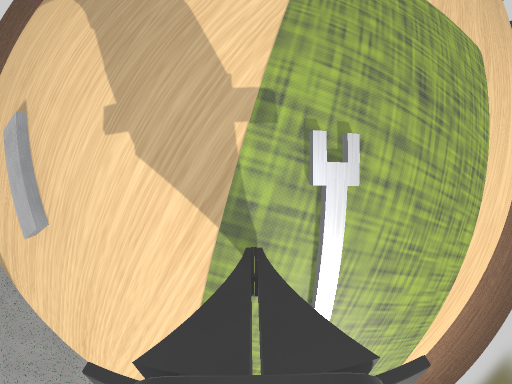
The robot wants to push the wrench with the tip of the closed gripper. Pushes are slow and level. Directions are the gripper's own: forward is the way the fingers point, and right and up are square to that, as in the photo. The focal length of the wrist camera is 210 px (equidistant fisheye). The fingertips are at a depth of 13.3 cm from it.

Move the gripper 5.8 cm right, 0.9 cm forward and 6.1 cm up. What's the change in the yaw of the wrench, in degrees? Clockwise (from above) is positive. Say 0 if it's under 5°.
14

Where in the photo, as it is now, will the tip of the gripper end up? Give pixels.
(342, 160)

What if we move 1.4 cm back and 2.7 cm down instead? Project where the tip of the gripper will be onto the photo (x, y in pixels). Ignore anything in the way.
(254, 300)

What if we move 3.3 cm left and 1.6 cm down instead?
(207, 274)

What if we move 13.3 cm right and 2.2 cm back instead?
(431, 252)

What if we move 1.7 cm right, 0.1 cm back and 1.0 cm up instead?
(281, 243)

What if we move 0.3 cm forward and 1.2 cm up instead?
(253, 238)

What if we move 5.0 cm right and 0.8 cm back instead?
(331, 258)
